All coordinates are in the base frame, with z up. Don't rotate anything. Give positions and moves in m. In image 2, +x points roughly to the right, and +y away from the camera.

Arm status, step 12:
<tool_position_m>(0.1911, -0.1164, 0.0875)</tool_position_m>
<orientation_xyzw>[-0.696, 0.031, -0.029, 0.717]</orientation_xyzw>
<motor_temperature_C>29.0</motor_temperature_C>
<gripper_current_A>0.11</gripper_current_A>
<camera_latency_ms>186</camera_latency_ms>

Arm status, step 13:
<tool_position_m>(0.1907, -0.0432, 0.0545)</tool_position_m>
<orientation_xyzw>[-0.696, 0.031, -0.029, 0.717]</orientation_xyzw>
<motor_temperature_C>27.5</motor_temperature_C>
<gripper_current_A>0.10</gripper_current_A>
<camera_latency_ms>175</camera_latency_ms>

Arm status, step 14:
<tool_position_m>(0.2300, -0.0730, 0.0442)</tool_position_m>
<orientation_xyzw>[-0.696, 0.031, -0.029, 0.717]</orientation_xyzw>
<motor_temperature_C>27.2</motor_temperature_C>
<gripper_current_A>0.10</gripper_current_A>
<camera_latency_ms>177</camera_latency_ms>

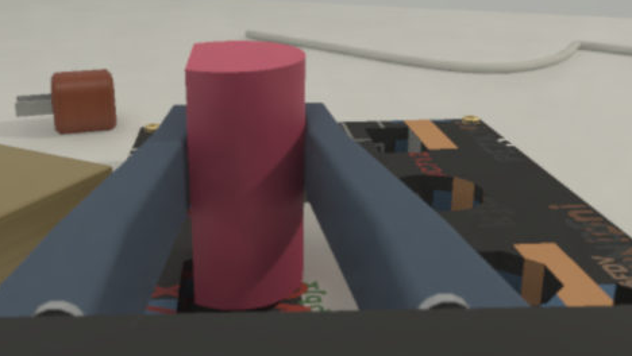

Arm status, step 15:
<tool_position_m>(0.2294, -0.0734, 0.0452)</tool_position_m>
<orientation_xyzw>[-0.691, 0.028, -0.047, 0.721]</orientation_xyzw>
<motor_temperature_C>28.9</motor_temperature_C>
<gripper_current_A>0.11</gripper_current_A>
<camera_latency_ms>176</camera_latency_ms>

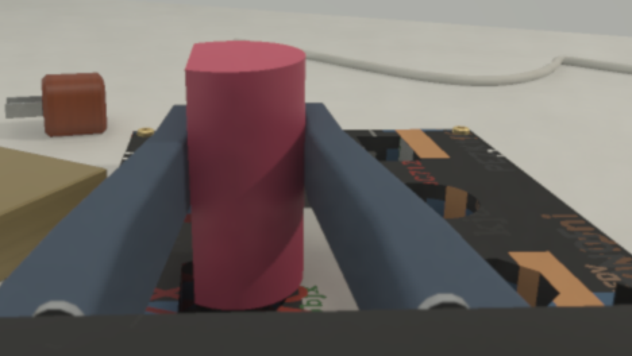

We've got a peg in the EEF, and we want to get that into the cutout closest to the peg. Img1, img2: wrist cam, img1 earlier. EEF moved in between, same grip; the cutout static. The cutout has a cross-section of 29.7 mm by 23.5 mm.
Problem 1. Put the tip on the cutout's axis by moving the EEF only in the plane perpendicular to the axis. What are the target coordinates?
(0.2255, -0.0758, 0.0452)

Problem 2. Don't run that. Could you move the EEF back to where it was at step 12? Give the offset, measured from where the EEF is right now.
(-0.0383, -0.0430, 0.0423)
